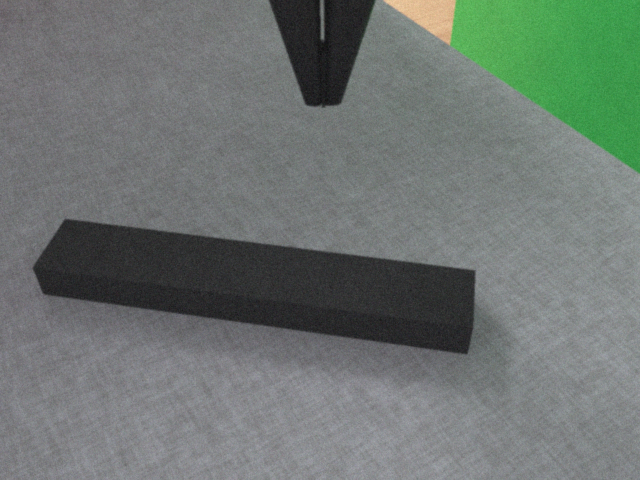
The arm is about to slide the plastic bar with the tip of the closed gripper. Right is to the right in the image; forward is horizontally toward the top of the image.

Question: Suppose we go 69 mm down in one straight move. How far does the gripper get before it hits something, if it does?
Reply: All the way
